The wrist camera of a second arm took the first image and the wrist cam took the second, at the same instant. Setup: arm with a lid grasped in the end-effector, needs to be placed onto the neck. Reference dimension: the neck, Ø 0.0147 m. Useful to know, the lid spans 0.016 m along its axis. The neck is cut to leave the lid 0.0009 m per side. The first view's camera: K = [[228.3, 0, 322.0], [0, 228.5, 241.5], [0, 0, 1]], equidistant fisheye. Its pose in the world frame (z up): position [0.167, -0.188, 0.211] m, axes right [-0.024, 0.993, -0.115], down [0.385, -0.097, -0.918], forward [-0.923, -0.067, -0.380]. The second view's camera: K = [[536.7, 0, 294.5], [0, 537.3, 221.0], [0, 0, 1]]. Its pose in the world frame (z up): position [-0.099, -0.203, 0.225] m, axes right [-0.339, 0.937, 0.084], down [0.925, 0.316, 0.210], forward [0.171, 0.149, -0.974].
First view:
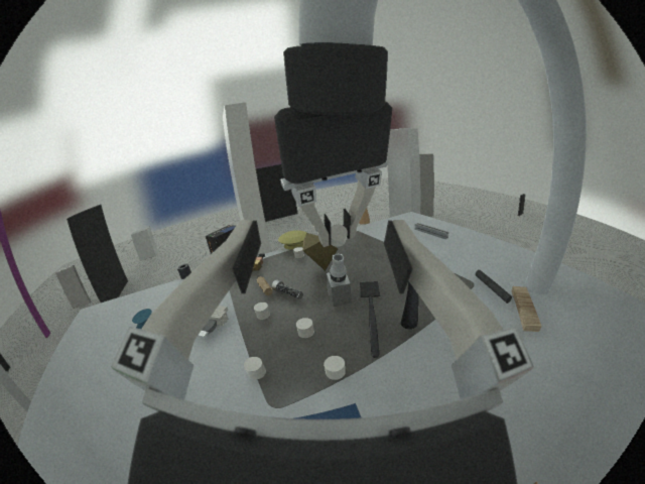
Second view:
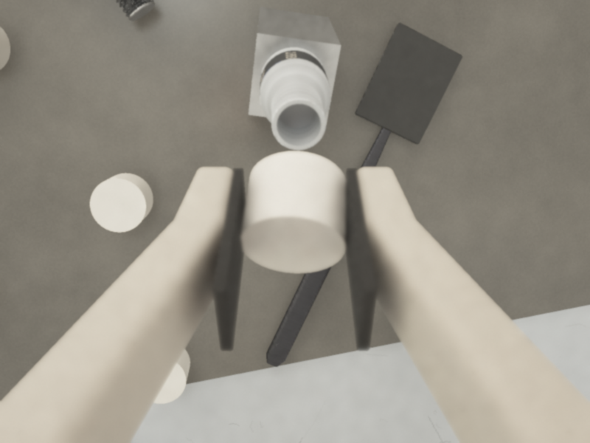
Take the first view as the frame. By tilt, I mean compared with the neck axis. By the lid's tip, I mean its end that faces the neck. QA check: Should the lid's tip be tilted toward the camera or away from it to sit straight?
The tip should be tilted 24.5° toward the camera.
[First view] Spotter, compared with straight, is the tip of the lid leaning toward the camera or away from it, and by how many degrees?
Away from the camera, 24.5°
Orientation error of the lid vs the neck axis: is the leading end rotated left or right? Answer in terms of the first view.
left
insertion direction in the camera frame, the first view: [0.05, 0.76, 0.65]
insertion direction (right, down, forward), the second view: [-0.04, -0.51, 0.86]
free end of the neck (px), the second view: (298, 125)
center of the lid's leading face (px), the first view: (337, 238)
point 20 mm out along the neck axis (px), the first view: (338, 246)
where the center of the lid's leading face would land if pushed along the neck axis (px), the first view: (337, 258)
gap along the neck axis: 33.2 mm
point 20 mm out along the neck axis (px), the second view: (302, 155)
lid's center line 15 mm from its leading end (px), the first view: (338, 233)
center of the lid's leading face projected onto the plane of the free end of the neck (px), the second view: (292, 128)
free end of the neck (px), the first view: (338, 257)
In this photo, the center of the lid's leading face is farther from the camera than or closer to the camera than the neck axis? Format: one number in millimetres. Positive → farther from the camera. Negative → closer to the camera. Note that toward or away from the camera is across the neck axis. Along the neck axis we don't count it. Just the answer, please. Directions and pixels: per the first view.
-1.4
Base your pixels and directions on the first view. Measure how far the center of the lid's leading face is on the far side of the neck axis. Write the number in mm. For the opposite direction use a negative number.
-1.4
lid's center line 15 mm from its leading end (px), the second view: (293, 240)
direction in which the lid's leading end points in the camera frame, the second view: [0.07, -0.82, 0.57]
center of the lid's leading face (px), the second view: (297, 183)
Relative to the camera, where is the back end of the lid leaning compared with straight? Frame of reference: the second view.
Away from the camera
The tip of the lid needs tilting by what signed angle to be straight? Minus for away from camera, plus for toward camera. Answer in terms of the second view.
-23.5°
